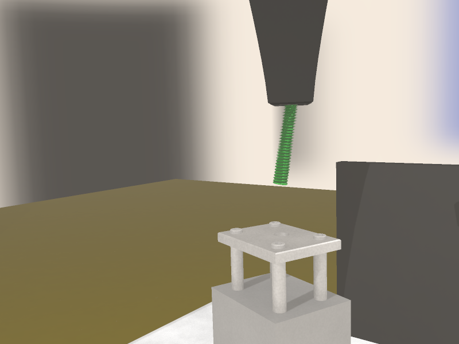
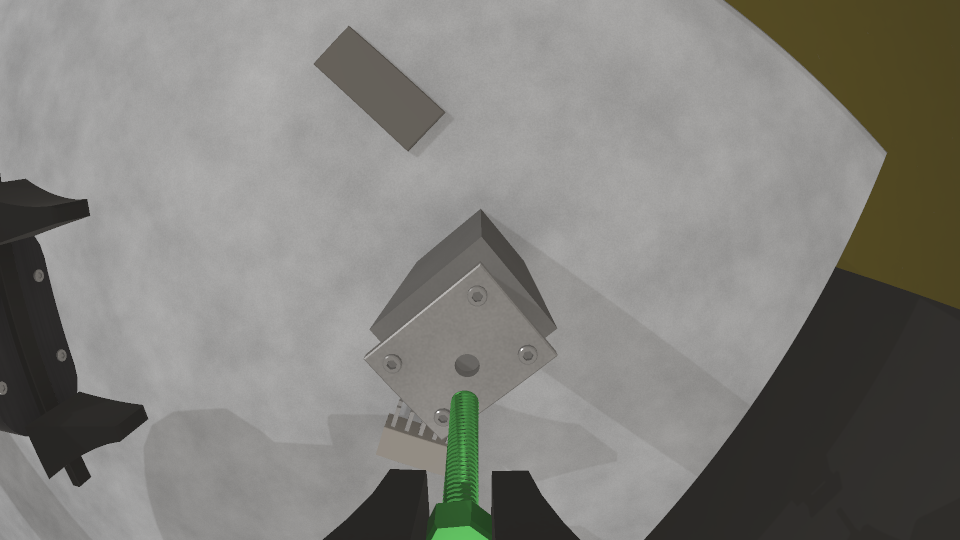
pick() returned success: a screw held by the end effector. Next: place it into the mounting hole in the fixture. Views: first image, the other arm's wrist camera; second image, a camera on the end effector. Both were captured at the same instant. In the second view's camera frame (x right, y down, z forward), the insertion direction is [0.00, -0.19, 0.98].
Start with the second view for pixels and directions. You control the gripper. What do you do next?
Swing the screw's rear end 9° closer to the camera, pivoting on its tip. Then guide it straight in.
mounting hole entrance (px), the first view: (281, 234)
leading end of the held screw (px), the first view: (280, 183)
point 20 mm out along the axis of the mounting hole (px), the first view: (280, 184)
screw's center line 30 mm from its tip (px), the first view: (290, 106)
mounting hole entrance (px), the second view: (467, 365)
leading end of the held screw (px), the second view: (464, 401)
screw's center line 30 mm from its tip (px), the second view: (460, 506)
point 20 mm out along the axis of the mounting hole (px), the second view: (464, 401)
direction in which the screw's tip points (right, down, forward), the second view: [0.00, -0.34, 0.94]
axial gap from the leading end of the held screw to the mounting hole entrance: 20.1 mm
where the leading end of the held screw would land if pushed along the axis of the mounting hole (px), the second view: (467, 365)
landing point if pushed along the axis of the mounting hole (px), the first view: (281, 234)
